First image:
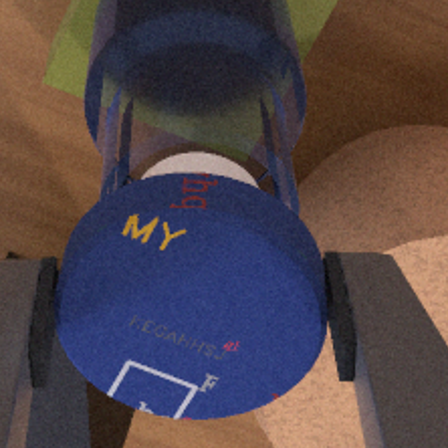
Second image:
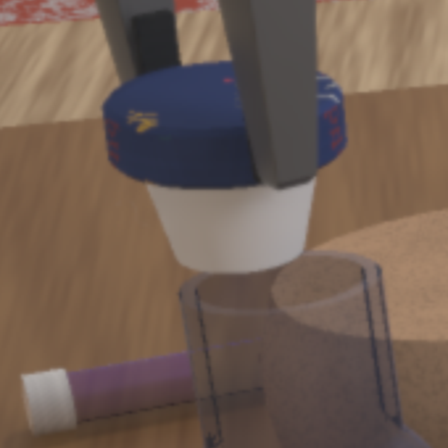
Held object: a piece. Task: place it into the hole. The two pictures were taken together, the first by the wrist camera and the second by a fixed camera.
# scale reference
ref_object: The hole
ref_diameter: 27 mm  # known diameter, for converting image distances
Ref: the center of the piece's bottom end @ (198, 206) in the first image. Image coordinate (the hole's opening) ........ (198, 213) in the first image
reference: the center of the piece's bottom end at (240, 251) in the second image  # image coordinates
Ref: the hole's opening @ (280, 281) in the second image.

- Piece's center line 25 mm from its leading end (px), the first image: (189, 318)
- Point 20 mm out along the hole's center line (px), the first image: (201, 294)
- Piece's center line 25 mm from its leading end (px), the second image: (223, 100)
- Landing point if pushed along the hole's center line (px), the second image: (246, 290)
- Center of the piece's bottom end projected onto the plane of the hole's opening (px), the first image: (197, 182)
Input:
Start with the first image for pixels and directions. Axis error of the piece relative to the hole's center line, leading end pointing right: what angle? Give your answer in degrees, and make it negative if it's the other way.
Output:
4
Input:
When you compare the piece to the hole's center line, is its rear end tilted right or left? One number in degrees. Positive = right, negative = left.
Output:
-4
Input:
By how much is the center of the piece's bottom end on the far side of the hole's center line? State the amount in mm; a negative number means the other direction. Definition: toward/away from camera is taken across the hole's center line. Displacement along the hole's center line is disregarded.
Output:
-6.0
